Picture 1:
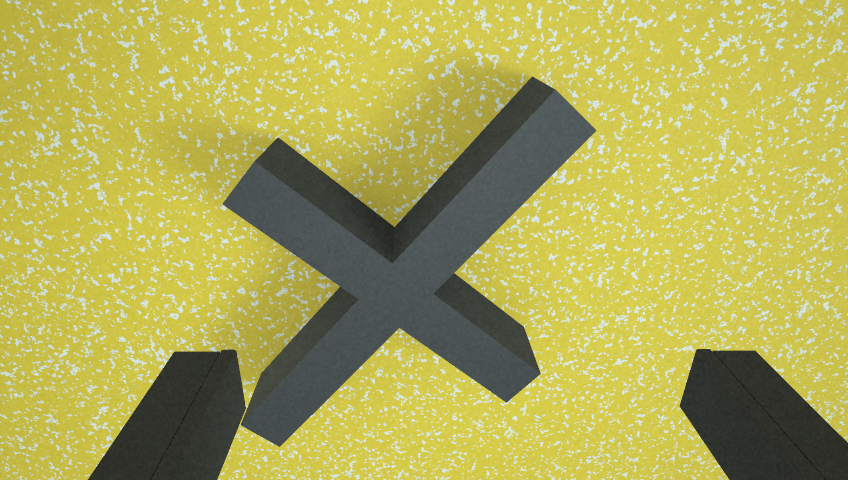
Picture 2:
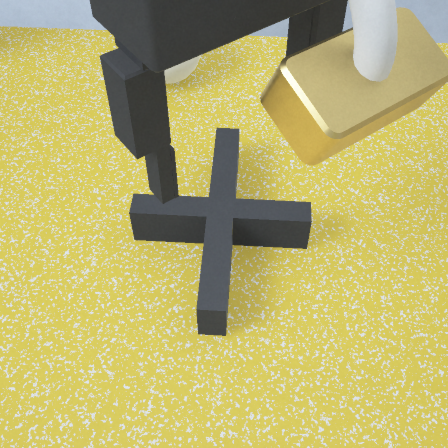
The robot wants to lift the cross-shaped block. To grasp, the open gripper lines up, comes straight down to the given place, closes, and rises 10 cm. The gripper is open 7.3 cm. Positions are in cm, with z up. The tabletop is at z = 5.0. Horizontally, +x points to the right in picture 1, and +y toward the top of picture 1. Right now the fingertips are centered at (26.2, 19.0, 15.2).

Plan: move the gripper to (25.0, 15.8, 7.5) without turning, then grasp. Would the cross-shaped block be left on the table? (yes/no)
no
